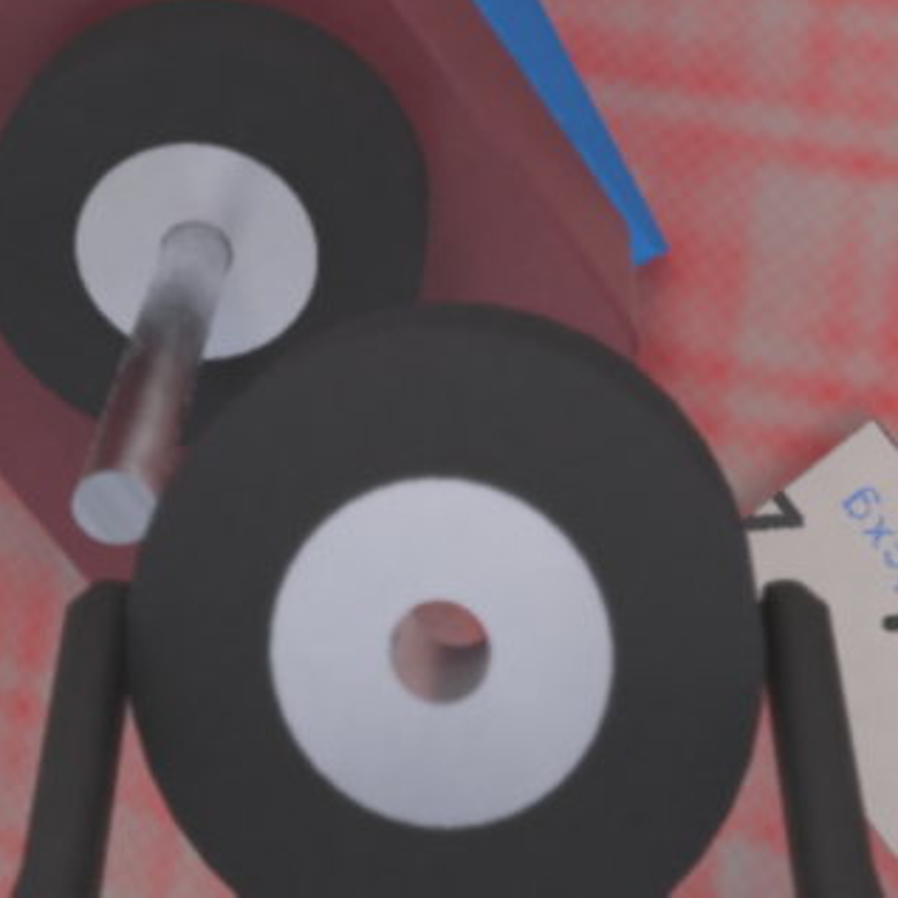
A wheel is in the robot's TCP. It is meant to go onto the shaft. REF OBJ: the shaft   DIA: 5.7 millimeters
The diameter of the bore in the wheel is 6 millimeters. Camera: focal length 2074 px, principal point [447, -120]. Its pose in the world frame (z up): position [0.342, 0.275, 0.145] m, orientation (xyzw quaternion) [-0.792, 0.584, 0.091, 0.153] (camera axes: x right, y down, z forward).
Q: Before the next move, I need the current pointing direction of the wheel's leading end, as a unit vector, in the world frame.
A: [0.02, 0.24, -0.97]
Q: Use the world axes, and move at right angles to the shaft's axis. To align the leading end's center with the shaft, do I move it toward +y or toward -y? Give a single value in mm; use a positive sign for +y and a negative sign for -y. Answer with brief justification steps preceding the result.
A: Move to the right ≈ -23.0 mm, along [0.12, -0.93, -0.36]
Move further from the camera ≈ 3.3 mm, along [-0.93, 0.03, -0.38]
y: -23.0 × -0.93 + 3.3 × 0.03 = 21.5 mm
=> 21.5
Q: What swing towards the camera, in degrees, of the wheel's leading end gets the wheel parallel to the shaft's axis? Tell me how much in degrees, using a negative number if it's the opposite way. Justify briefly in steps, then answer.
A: If it were straight, the wheel would be seen about 38° from end-on
It's seen about 17° from end-on
Its back end leans 38 - 17 = 21° nearer to the camera, so its leading end points further from the camera
=> 21
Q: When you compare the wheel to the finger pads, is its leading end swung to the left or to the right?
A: right
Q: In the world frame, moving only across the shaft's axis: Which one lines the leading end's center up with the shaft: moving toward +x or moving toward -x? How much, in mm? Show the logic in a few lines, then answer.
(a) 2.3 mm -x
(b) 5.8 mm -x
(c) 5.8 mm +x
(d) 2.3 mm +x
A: Move to the right ≈ -23.0 mm, along [0.12, -0.93, -0.36]
Move further from the camera ≈ 3.3 mm, along [-0.93, 0.03, -0.38]
x: -23.0 × 0.12 + 3.3 × -0.93 = -5.8 mm
=> b
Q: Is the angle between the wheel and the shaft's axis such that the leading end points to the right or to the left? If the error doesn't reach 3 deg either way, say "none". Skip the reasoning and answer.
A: right
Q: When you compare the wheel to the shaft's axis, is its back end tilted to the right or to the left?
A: left
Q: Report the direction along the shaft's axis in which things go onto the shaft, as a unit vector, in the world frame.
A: [0.36, 0.38, -0.85]
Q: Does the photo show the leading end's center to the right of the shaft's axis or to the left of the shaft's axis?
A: right
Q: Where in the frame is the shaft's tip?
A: [114, 507]
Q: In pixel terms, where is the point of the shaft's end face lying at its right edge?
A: [156, 515]
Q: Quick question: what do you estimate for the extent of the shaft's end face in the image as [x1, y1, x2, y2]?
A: [72, 471, 157, 543]
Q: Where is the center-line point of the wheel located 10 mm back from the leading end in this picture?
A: [441, 648]
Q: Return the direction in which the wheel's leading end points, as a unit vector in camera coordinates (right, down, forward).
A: [0.10, 0.05, 0.99]
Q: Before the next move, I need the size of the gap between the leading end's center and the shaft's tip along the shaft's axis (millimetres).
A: 6.9 mm
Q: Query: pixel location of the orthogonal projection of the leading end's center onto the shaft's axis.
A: [93, 573]
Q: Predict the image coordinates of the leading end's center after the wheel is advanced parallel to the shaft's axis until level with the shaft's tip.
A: [461, 529]
